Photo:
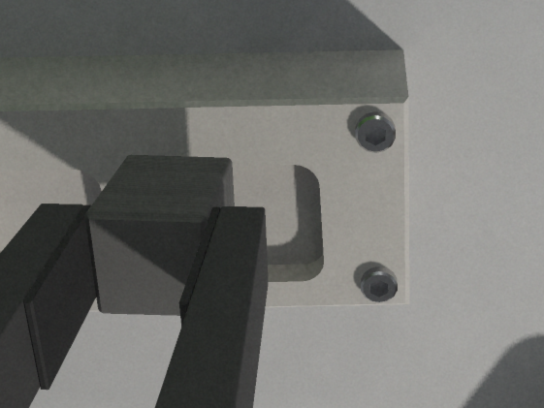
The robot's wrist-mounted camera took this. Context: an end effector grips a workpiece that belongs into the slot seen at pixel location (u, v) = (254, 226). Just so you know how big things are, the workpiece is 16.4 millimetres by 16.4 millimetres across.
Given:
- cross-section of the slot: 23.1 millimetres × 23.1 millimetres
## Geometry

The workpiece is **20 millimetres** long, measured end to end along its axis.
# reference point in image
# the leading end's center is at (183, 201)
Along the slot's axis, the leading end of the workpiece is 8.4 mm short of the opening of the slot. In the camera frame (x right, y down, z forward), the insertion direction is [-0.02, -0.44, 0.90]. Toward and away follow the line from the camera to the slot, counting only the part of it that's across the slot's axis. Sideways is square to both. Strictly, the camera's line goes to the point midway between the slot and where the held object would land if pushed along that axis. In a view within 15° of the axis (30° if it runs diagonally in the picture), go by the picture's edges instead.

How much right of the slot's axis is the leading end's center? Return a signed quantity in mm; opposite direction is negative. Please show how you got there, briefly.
Leading end at (183, 201), slot at (254, 226)
Gap along the axis ≈ 8.4 mm
Pushed straight in, it lands at (193, 177)
Its miss has a component of 73.0 px left
Scale that way ≈ 5.97 px/mm
Offset = 73.0 / 5.97 = 12.2 mm
So: -12.2
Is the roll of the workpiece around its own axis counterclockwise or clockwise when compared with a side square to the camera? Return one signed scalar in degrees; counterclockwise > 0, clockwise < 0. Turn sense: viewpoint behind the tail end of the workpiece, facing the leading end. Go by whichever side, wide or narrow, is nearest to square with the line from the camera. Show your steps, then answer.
Across its leading end, its midline runs from (137, 200) to (230, 202)
Square to the camera, that would run from (140, 180) to (226, 221)
So it's rolled about 28° counterclockwise
So: +28
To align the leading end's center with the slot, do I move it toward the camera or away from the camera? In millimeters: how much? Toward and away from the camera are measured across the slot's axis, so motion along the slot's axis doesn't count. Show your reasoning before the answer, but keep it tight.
Leading end at (183, 201), slot at (254, 226)
Gap along the axis ≈ 8.4 mm
Pushed straight in, it lands at (193, 177)
Its miss has a component of 28.0 px toward the camera
Scale that way ≈ 5.13 px/mm
Offset = 28.0 / 5.13 = 5.5 mm
So: 5.5 mm away
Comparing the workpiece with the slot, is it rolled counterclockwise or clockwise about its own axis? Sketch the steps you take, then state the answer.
Across its leading end, its midline runs from (137, 200) to (230, 202)
Matched to the slot, that would run from (137, 201) to (230, 200)
So it's rolled about 2° clockwise
So: clockwise
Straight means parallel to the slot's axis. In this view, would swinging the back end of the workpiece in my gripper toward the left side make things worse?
Yes
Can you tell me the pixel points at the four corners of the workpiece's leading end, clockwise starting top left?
(132, 157), (227, 160), (232, 243), (141, 240)
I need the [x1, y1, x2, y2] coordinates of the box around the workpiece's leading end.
[132, 157, 232, 243]
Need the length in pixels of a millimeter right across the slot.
5.8
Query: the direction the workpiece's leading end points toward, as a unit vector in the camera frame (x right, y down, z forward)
[0.01, -0.42, 0.91]
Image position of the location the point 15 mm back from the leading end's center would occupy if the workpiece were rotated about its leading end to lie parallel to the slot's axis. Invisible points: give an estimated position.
(162, 250)
